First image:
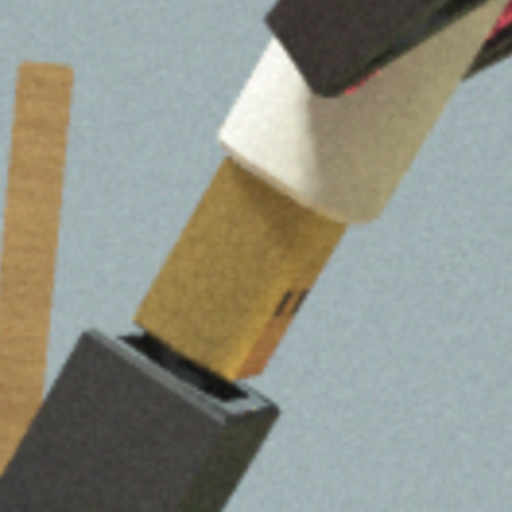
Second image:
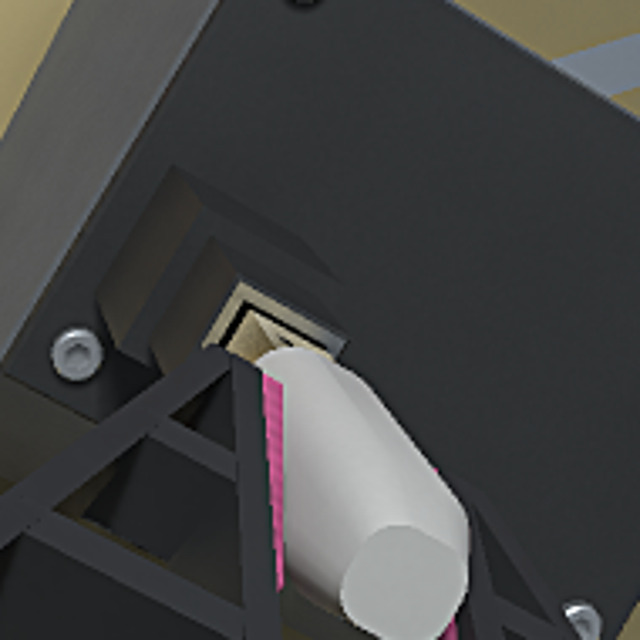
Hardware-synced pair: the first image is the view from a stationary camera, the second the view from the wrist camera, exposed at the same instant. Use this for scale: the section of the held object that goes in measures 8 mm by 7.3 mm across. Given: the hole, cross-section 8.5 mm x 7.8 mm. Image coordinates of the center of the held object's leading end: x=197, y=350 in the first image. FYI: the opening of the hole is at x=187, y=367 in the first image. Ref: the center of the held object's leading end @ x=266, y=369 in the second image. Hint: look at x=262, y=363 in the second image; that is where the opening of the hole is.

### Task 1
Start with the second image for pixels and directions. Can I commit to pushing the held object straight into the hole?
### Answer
Yes. It's lined up and straight, so guide it straight in.
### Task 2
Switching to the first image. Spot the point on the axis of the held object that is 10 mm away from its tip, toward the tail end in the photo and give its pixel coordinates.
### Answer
x=278, y=211
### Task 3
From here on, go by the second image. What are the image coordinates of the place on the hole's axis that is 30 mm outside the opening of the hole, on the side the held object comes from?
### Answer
x=353, y=505
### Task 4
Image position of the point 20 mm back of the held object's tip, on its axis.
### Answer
x=323, y=458
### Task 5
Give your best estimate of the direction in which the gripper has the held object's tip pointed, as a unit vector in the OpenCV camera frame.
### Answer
[-0.20, -0.06, 0.98]
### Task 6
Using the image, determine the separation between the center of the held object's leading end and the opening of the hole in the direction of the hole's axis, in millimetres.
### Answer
1.3
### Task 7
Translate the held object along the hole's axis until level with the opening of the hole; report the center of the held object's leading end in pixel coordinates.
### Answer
x=263, y=364
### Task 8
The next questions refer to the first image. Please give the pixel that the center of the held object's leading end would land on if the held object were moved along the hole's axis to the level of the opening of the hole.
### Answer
x=187, y=367
